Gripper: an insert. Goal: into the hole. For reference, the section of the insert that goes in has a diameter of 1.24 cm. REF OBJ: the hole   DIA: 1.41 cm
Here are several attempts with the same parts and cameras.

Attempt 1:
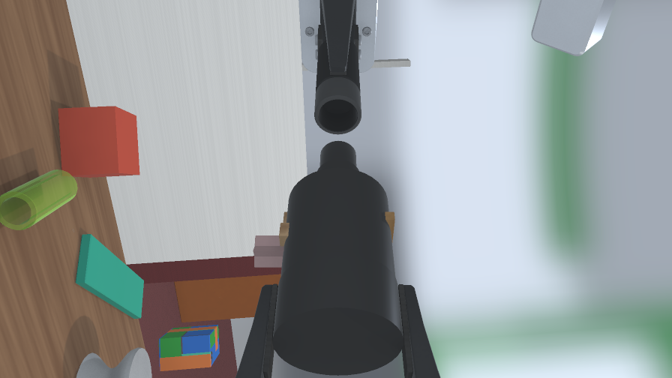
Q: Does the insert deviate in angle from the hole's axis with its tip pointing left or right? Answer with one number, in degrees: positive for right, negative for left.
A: 0
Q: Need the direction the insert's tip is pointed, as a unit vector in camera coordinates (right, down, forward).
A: [0.00, -0.69, 0.73]

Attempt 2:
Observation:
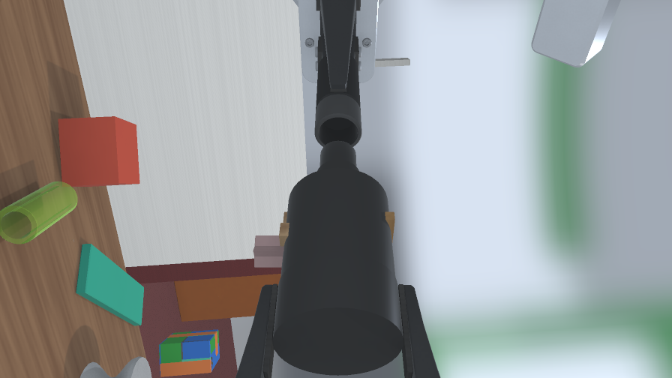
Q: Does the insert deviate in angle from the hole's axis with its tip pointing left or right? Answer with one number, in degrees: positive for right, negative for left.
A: 0
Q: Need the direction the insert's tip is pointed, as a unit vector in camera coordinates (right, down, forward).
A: [0.00, -0.69, 0.73]

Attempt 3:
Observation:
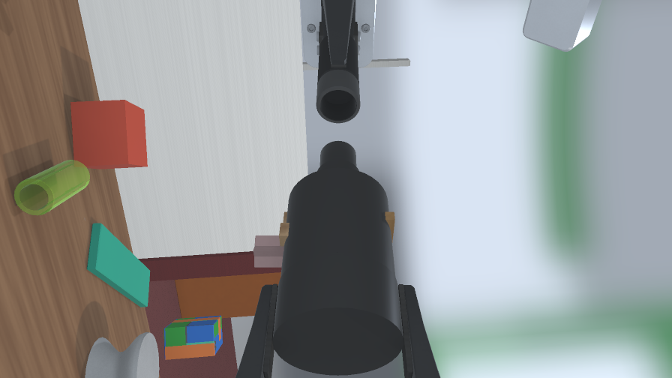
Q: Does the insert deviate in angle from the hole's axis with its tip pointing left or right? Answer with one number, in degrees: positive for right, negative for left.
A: 0
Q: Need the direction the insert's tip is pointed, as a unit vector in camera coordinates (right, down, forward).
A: [0.00, -0.69, 0.73]

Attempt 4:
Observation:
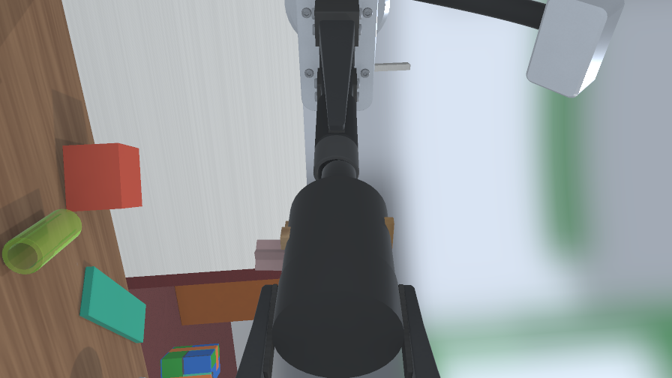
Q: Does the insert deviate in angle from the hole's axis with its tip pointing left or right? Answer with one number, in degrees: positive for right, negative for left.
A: 0
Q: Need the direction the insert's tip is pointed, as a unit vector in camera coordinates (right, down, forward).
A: [0.01, -0.56, 0.83]

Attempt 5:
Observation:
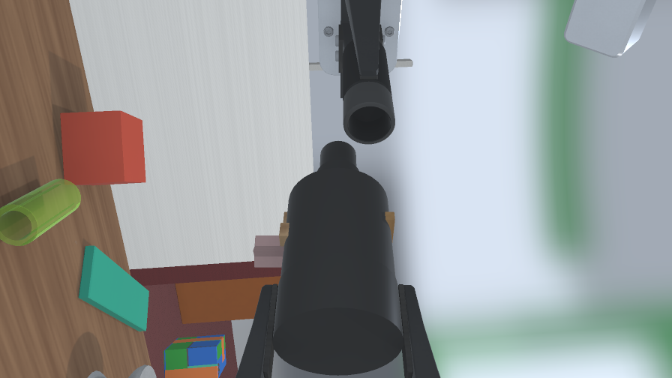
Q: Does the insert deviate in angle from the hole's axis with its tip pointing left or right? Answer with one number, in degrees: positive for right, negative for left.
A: 0
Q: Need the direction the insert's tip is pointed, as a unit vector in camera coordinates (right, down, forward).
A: [0.00, -0.69, 0.73]

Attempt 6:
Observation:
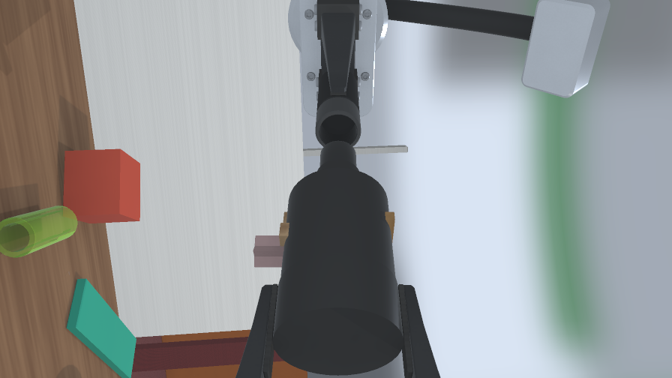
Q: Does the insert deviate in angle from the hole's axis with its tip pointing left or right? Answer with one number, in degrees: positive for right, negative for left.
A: 0
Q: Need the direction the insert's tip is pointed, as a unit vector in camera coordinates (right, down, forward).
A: [0.00, -0.69, 0.73]

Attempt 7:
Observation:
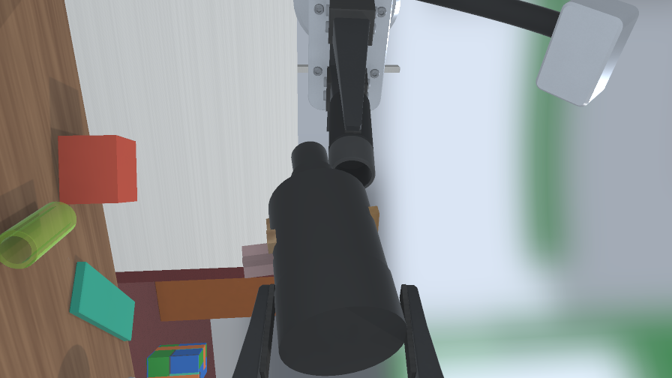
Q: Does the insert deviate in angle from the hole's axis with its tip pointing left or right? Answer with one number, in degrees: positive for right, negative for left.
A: -9
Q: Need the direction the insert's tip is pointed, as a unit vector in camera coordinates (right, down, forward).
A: [-0.16, -0.68, 0.71]
